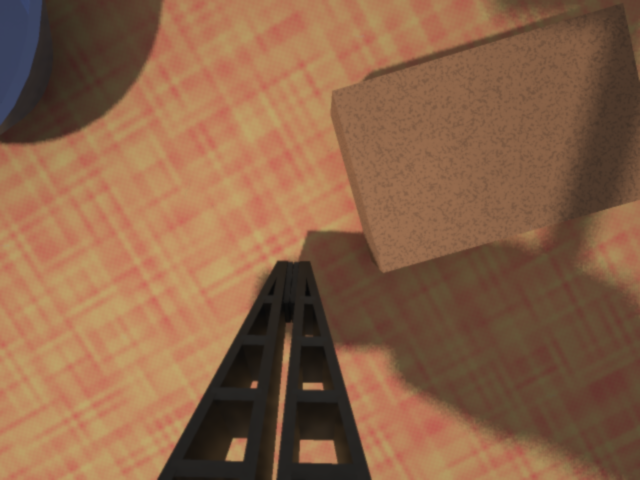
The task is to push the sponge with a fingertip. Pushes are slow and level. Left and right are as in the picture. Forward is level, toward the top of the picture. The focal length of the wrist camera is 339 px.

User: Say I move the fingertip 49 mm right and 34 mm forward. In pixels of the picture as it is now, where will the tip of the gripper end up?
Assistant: [428, 180]

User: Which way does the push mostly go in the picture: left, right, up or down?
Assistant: right

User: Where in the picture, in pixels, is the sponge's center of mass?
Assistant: [480, 149]

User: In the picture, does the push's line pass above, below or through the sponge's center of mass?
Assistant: Through it

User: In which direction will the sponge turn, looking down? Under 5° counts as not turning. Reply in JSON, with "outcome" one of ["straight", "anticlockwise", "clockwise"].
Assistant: {"outcome": "straight"}
